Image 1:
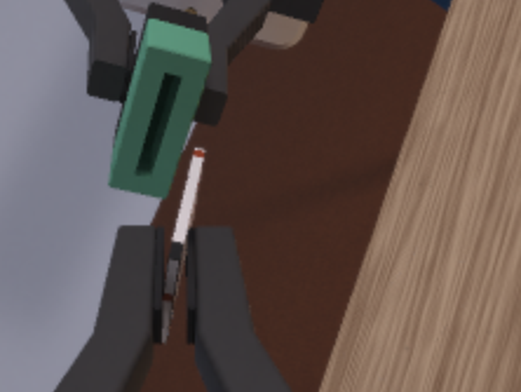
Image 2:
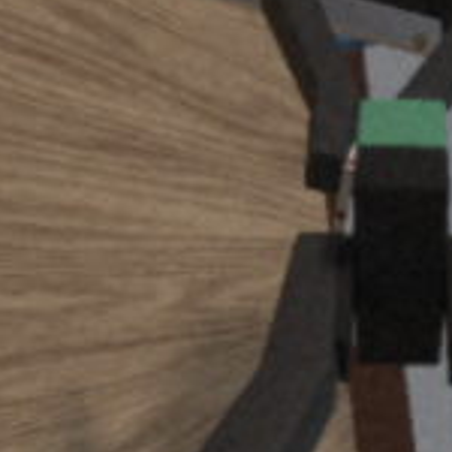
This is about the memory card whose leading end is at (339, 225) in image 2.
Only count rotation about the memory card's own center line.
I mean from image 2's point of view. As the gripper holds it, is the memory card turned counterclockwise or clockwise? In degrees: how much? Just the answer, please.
6° counterclockwise
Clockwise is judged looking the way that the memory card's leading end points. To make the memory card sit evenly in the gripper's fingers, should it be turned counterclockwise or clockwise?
counterclockwise
